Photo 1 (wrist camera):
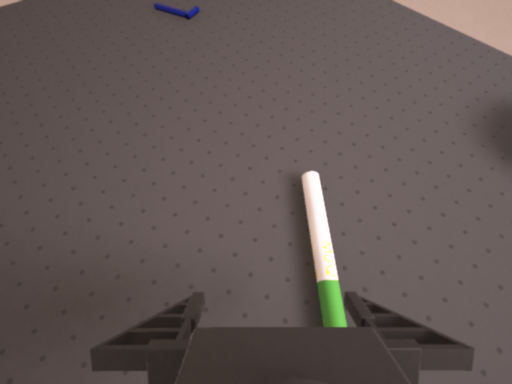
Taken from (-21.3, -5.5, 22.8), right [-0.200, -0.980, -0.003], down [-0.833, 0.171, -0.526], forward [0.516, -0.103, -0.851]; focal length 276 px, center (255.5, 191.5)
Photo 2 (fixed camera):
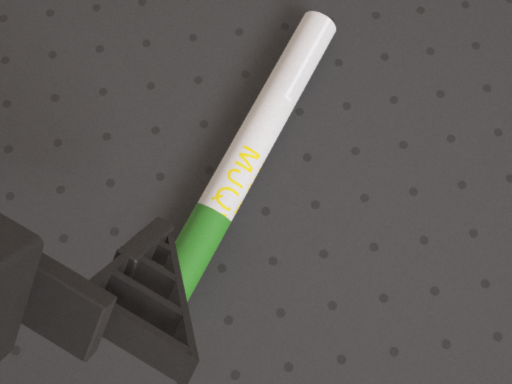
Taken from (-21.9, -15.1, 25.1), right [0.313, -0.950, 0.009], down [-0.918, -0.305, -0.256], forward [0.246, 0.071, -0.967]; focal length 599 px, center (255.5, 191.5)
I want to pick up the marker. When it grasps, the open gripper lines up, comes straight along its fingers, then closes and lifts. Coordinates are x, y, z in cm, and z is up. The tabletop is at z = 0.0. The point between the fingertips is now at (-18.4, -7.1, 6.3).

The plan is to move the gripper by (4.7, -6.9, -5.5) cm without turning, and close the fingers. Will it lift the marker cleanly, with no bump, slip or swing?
Yes.
